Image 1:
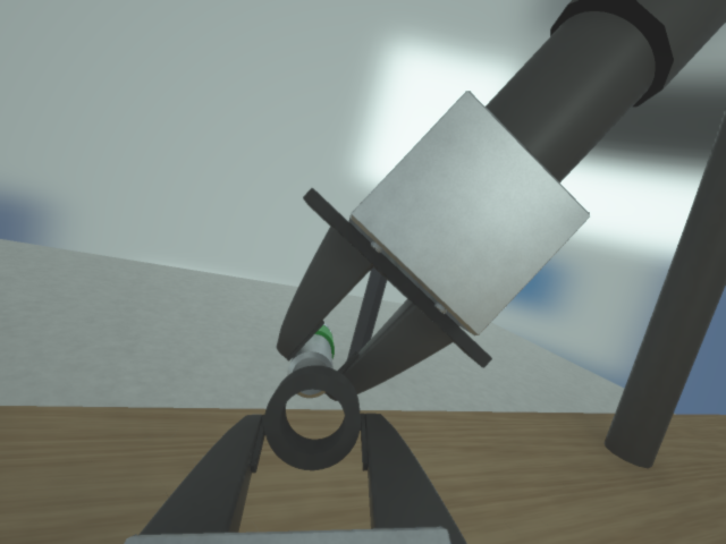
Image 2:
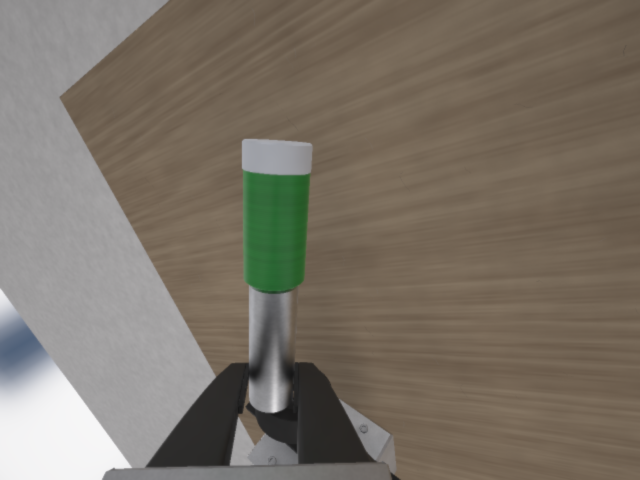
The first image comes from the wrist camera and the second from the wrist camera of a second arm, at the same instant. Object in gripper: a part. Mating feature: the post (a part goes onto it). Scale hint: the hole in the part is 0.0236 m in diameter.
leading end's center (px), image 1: (315, 409)
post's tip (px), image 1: (310, 376)
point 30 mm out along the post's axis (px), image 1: (307, 398)
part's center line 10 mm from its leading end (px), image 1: (313, 418)
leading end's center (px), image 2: (295, 388)
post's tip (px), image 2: (271, 399)
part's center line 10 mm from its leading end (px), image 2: (293, 404)
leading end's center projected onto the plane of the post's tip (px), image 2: (295, 386)
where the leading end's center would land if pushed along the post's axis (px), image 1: (315, 408)

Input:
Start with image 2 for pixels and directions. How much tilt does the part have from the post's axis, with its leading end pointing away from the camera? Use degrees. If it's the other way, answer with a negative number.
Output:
-3

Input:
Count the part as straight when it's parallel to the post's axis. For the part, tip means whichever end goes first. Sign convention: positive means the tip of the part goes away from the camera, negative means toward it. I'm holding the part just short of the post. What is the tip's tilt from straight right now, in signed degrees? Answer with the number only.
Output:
-3

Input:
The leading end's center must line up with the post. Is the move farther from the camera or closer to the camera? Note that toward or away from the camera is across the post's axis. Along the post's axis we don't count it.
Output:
closer

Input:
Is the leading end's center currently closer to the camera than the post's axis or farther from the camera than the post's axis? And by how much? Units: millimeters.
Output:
7.8 mm farther

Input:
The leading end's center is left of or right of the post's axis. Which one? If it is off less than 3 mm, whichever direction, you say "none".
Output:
right

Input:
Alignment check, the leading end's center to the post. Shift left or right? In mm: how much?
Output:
10.4 mm left

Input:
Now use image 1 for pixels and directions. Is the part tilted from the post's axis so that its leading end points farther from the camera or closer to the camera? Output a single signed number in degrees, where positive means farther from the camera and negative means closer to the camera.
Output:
-1
